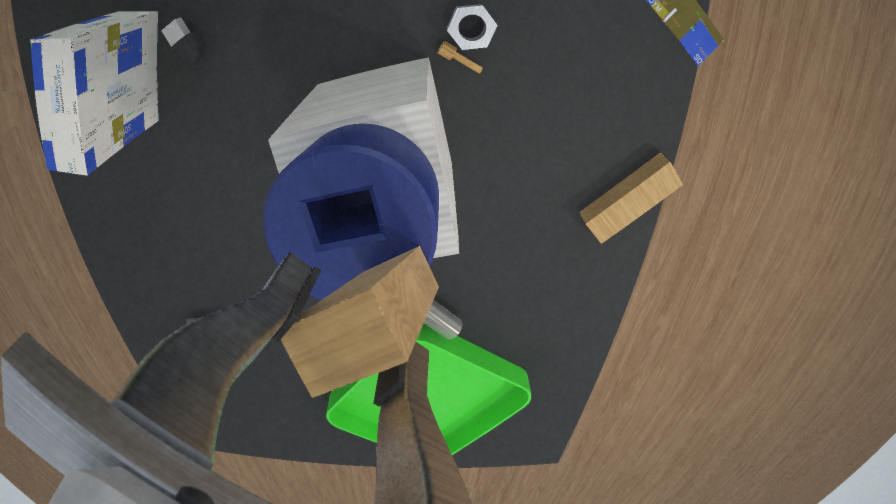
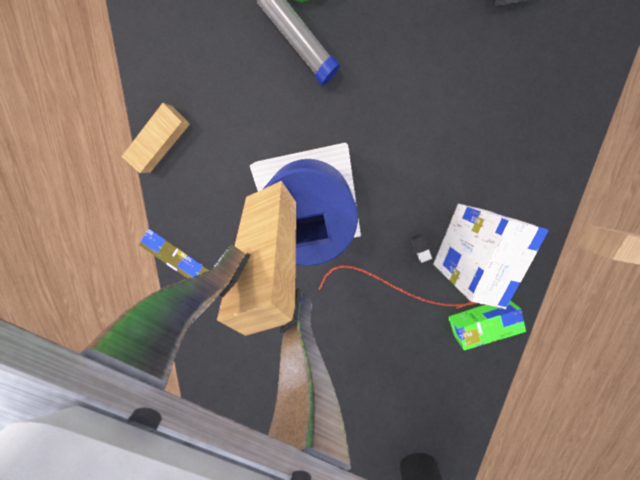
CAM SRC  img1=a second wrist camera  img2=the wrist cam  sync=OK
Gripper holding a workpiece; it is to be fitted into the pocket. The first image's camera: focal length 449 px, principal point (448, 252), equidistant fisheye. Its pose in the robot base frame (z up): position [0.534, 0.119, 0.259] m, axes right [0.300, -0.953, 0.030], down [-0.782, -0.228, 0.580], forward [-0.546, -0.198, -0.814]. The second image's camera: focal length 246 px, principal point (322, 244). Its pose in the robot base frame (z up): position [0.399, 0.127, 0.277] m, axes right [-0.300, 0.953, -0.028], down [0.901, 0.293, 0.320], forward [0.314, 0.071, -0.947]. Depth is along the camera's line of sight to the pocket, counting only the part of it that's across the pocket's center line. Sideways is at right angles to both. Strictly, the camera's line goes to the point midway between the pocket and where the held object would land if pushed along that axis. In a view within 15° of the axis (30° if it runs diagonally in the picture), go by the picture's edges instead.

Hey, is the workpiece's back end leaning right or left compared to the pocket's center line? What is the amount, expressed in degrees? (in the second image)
Right, 10°
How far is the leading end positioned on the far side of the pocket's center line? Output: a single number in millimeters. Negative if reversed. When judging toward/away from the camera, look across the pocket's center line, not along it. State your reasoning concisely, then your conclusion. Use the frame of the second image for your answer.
The second image: leading end at (271, 199), pocket at (307, 231)
The first image: leading end at (400, 279), pocket at (342, 220)
Let g be the gap along the axis, d the offset away from the second image's camera, and s the offset to the right in the second image
s ≈ -27.3 mm
In the second image it looks -16.0 mm out along the axis: 0.41 g + 0.89 d + 0.19 s = -16.0
In the first image it looks 9.2 mm out along the axis: 0.44 g - 0.88 d + 0.18 s = 9.2
Solving: g = 4.0 mm, d = -14.0 mm
So: -14.0
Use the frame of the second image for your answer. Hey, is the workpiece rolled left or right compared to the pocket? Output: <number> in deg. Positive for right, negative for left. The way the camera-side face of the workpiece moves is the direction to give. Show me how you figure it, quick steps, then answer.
Across its leading end, its midline runs from (255, 206) to (289, 191)
Matched to the pocket, that would run from (252, 203) to (290, 195)
So it's rolled about 14° left
So: -14
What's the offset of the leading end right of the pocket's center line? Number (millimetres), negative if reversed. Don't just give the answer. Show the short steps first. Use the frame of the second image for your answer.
Leading end at (271, 199), pocket at (307, 231)
Gap along the axis ≈ 4.0 mm
Pushed straight in, it lands at (272, 197)
Its miss has a component of 43.5 px left
Scale that way ≈ 1.59 px/mm
Offset = 43.5 / 1.59 = 27.4 mm
So: -27.4
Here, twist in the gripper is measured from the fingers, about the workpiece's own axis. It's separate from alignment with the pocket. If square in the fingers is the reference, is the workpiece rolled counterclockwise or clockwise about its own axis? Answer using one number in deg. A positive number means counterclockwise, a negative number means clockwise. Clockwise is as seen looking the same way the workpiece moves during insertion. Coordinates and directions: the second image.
-25
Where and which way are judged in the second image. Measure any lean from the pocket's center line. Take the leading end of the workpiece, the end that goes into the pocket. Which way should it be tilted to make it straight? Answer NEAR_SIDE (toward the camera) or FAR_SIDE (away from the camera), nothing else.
FAR_SIDE
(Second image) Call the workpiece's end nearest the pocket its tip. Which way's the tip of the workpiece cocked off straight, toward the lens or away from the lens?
Toward
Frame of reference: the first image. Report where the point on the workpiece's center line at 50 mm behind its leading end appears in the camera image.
(369, 313)
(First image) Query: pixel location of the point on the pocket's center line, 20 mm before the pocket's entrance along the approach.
(329, 244)
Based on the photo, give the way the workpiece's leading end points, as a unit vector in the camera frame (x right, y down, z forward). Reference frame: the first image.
[0.06, -0.12, 0.99]
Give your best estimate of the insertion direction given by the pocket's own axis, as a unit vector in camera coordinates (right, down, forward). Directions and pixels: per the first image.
[0.00, -0.46, 0.89]
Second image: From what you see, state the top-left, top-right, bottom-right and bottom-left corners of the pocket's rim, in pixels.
(285, 222), (323, 215), (328, 239), (292, 246)
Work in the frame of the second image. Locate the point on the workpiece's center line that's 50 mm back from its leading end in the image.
(263, 265)
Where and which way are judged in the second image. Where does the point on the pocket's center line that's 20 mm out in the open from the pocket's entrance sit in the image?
(305, 245)
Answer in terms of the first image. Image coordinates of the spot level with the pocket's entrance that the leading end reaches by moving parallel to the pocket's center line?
(401, 274)
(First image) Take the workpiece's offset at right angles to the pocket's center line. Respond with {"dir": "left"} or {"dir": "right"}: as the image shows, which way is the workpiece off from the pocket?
{"dir": "right"}
